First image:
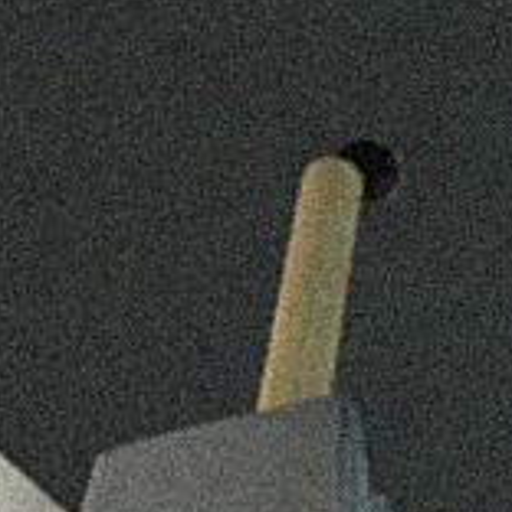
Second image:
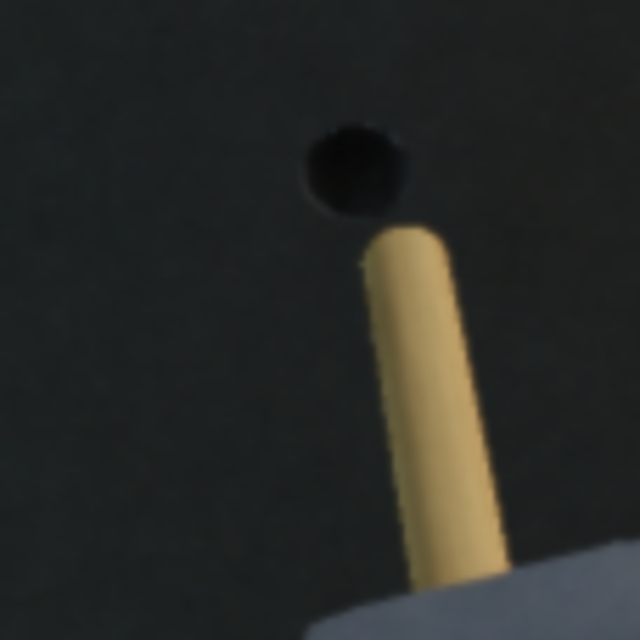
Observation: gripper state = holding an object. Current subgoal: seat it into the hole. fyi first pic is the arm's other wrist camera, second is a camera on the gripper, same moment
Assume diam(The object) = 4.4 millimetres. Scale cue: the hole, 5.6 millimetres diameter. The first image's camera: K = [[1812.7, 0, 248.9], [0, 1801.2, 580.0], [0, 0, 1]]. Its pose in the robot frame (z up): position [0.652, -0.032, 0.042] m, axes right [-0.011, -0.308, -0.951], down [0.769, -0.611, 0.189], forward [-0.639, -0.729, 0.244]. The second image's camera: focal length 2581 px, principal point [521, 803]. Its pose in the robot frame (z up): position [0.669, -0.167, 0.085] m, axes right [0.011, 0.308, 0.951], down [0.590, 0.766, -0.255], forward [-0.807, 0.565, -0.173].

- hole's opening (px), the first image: [363, 174]
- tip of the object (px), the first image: [332, 183]
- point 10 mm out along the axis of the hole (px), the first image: [361, 241]
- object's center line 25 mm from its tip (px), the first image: [296, 388]
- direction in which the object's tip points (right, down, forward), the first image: [0.12, -0.69, 0.71]
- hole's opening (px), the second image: [356, 174]
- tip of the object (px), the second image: [404, 264]
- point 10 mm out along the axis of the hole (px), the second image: [359, 278]
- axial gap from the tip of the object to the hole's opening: 6 mm
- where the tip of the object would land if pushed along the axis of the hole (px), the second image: [401, 207]
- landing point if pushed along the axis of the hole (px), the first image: [334, 148]
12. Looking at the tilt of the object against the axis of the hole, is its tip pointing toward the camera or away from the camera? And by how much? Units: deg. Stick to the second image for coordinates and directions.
away, 2.6°
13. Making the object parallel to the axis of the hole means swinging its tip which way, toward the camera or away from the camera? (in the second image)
toward
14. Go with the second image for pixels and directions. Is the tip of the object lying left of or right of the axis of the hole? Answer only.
right
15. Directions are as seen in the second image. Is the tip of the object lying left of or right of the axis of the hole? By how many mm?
right, 2 mm
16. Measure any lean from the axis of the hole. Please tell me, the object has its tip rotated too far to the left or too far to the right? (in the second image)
Too far to the left.
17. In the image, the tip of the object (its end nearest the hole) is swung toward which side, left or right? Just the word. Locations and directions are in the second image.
left
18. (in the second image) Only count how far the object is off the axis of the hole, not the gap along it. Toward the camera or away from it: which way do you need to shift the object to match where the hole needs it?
Toward
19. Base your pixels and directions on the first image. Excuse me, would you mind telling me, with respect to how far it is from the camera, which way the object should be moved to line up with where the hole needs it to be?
Farther from the camera
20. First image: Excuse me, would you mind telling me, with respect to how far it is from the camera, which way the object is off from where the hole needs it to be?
Too near the camera
